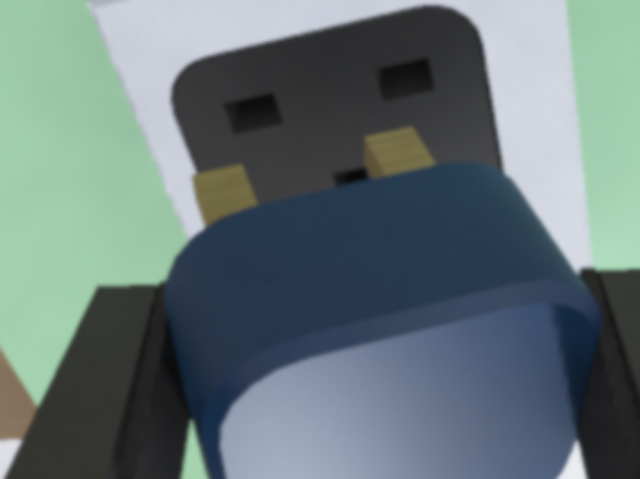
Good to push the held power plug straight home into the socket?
Not yet. Tilt the held power plug's rear end 18 deg left and 4 deg to the near side, pivoting on its leading end. Roll it 11 deg counterclockwise, as seen from its rear end. Move the held power plug 5 mm right and 2 mm to the far side. Then slide it straight in.

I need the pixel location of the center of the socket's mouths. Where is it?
[344, 153]

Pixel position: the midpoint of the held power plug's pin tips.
[307, 219]

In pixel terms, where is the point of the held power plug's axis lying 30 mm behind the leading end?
[381, 385]

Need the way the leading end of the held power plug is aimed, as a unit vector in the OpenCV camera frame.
[-0.28, -0.70, 0.66]

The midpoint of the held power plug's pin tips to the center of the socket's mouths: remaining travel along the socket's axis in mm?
20 mm

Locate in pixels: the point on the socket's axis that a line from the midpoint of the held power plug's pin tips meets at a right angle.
[343, 233]

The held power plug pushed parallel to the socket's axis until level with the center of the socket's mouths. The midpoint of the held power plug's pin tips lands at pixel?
[311, 140]
